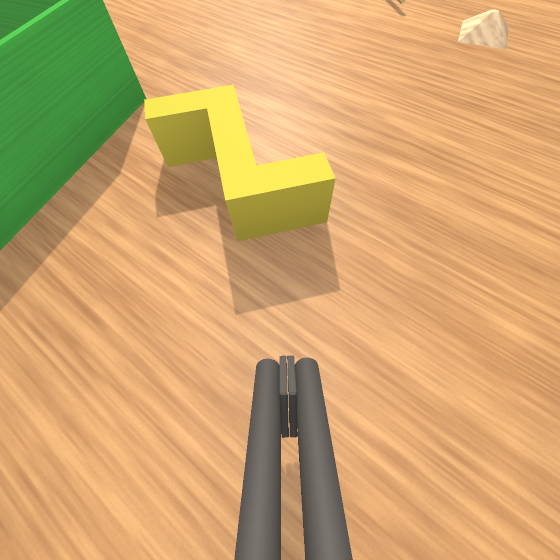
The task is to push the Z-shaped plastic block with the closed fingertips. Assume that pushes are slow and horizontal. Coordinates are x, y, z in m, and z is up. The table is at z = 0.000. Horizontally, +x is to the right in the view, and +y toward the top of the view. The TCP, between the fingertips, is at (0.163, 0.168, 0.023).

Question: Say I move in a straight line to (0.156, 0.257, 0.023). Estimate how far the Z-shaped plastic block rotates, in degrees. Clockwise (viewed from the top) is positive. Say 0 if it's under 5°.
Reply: -6
